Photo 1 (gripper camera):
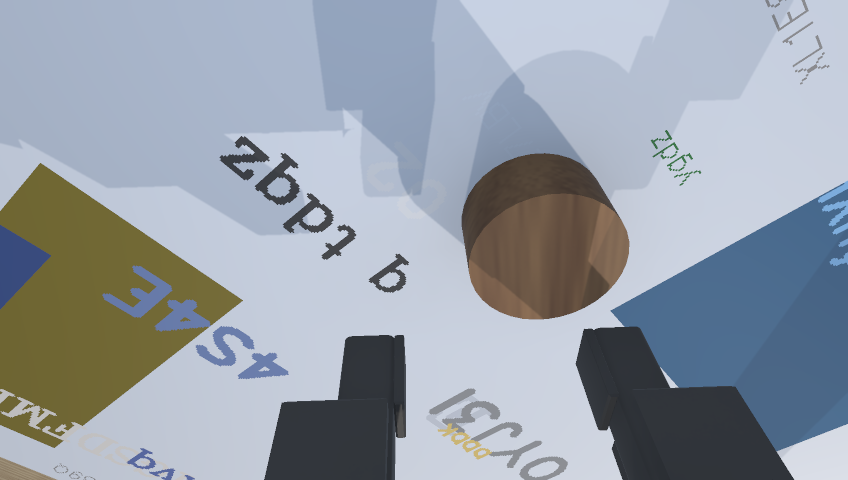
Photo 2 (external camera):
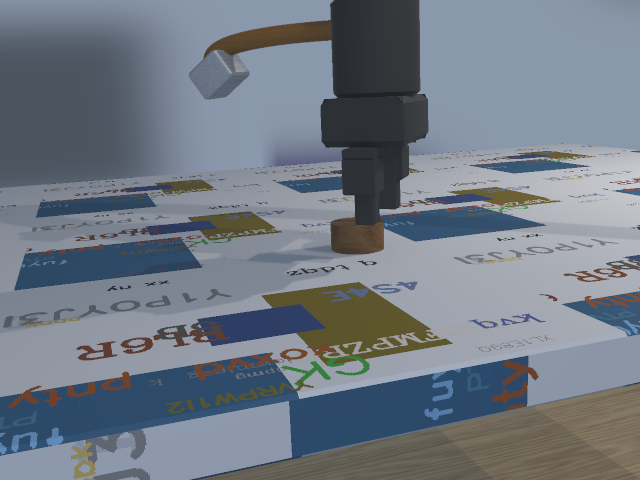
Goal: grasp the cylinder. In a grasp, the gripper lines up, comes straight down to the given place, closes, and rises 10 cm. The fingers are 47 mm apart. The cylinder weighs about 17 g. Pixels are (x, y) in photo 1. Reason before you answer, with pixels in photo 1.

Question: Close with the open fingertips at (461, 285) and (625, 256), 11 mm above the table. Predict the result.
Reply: Way in: clear.
The fingers overlap it by 10 mm from their tips.
Width at the pads: 39 mm
Once gripped, the pads press on it about 10° from head-on.
Weight: about 17 g
Center of mass: (539, 238), 11 mm horizontally from the middle of where it's gripped
The pads can hold that.
Answer: It's held firmly, and lifts cleanly.
